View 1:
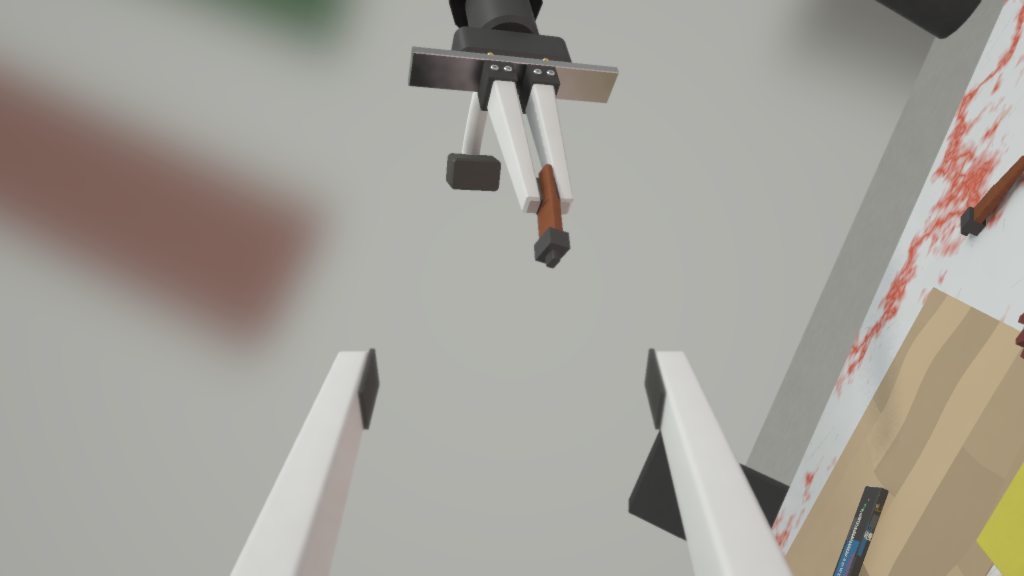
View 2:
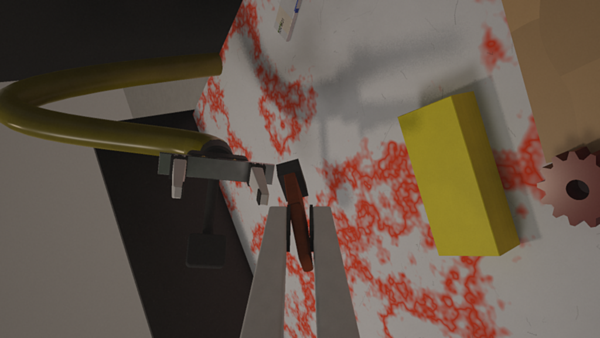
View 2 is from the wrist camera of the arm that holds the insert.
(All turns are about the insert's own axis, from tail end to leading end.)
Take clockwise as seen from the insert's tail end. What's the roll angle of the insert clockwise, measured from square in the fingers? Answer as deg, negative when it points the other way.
-14.4
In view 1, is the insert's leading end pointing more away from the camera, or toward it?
Toward
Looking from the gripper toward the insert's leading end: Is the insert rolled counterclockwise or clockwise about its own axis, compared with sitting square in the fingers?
Counterclockwise
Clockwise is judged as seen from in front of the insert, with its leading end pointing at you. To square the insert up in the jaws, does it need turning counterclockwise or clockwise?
Counterclockwise
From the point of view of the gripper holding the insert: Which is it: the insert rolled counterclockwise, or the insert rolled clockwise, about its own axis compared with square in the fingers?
Counterclockwise
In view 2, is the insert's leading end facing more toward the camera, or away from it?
Away
